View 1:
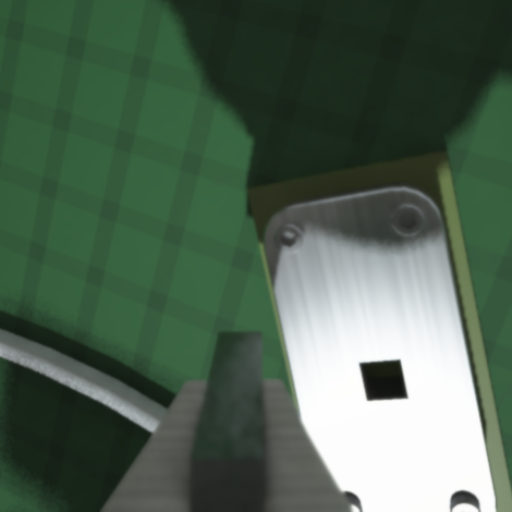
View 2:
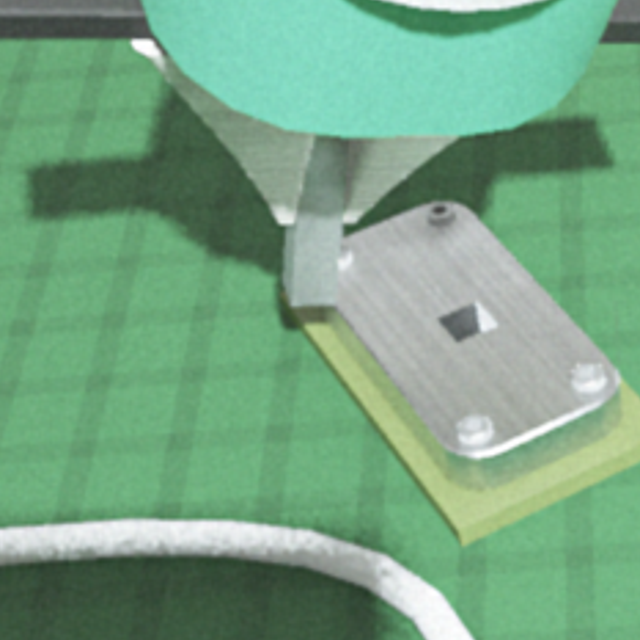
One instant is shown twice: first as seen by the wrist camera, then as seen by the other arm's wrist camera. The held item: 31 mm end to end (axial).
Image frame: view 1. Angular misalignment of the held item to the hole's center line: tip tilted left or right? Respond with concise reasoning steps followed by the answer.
Tip at [240, 352]
30 mm back along its center line: [227, 487]
If it were straight, that would be at [151, 496]
The difference has a component of 70.2 px right
At about 9.64 px/mm, that's 70.2 / 9.64 = 7.3 mm
Its rear end leans asin(7.3 / 30) = 14° that way, so its tip points left
=> left
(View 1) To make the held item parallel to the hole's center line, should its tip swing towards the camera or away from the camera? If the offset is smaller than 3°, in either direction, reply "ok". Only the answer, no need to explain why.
towards
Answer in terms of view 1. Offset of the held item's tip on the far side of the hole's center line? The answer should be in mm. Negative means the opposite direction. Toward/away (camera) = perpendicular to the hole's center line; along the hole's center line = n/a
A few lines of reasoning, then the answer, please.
View 1: tip at [240, 352], hole at [383, 380]
View 2: tip at [309, 292], hole at [466, 321]
Let g be the gap along the axis, d the offset away from view 1's camera, and s the offset to the right in view 1
s ≈ -24.5 mm
In view 1 it looks -1.8 mm out along the axis: 0.51 g + 0.83 d + 0.23 s = -1.8
In view 2 it looks 9.0 mm out along the axis: 0.77 g - 0.63 d - 0.07 s = 9.0
Solving: g = 8.8 mm, d = -0.8 mm
=> -0.8
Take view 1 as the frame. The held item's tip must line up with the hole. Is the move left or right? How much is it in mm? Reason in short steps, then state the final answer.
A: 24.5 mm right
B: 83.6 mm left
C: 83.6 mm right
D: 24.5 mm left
Tip at [240, 352], hole at [383, 380]
Gap along the axis ≈ 8.8 mm
Pushed straight in, it lands at [255, 329]
Its miss has a component of 137.7 px left
Scale that way ≈ 5.62 px/mm
Offset = 137.7 / 5.62 = 24.5 mm
=> A
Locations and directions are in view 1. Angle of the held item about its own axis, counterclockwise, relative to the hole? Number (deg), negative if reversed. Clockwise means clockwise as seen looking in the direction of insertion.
-12
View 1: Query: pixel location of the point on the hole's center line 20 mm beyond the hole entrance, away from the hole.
[383, 463]
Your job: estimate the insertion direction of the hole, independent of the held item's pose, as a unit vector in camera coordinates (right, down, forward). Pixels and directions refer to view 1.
[0.24, -0.12, 0.96]
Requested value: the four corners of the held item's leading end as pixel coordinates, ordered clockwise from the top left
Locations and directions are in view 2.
[283, 281], [327, 279], [336, 304], [291, 305]
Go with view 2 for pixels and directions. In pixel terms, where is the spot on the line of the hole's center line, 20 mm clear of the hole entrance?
[449, 225]
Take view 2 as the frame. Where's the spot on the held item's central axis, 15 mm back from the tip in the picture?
[315, 211]
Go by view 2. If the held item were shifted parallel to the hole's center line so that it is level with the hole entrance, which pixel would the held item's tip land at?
[320, 334]
